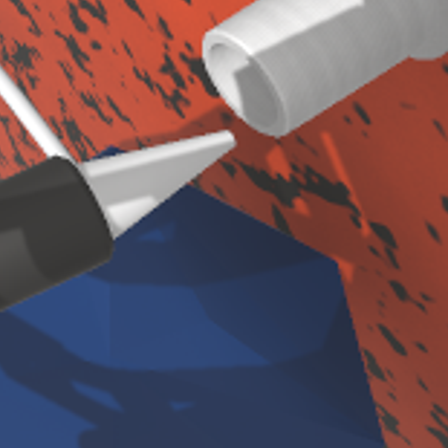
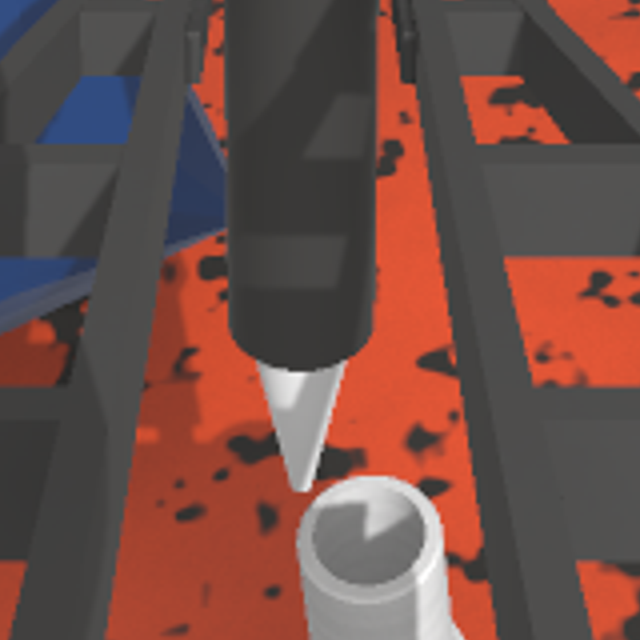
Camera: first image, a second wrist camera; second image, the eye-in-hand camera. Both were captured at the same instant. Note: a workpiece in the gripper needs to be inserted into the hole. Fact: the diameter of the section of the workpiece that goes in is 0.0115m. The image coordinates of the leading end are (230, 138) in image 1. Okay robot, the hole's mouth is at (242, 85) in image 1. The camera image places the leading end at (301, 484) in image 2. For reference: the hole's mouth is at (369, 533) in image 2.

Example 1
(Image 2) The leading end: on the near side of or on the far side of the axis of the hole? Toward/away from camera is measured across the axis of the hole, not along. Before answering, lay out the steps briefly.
Image 2: leading end at (301, 484), hole at (369, 533)
Image 1: leading end at (230, 138), hole at (242, 85)
Let g be the gap along the axis, d the offset away from image 2's camera, and s the offset to the right in image 2
s ≈ -6.6 mm
In image 2 it looks 5.6 mm out along the axis: 0.66 g + 0.75 d + 0.02 s = 5.6
In image 1 it looks 4.9 mm out along the axis: 0.93 g + 0.35 d - 0.1 s = 4.9
Solving: g = 2.5 mm, d = 5.4 mm
Final answer: far side
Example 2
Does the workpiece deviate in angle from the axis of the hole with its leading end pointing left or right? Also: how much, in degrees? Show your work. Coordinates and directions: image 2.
Leading end at (301, 484)
50 mm back along its center line: (301, 75)
If it were straight, that would be at (246, 98)
The difference has a component of 56.9 px right
At about 9.87 px/mm, that's 56.9 / 9.87 = 5.8 mm
Its tail end leans asin(5.8 / 50) = 7° that way, so its leading end points left
Final answer: 7° left
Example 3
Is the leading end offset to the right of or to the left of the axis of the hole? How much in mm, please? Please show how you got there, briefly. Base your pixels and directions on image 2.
Leading end at (301, 484), hole at (369, 533)
Gap along the axis ≈ 2.5 mm
Pushed straight in, it lands at (303, 501)
Its miss has a component of 60.5 px left
Scale that way ≈ 9.1 px/mm
Offset = 60.5 / 9.1 = 6.6 mm
Final answer: 6.6 mm left
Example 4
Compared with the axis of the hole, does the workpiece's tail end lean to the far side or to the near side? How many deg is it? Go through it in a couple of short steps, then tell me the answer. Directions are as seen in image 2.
If it were straight, the workpiece would be seen about 43° from end-on
It's seen about 47° from end-on
Its tail end leans 47 - 43 = 4° to the far side, so its leading end points to the near side
Final answer: 4° to the far side
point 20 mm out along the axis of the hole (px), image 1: (105, 172)
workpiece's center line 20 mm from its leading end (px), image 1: (89, 204)
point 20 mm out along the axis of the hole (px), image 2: (350, 387)
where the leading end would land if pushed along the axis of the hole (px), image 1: (246, 127)
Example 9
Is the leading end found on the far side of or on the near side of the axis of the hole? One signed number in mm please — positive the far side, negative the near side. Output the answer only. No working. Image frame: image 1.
+7.1
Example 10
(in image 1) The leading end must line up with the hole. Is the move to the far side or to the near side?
near side
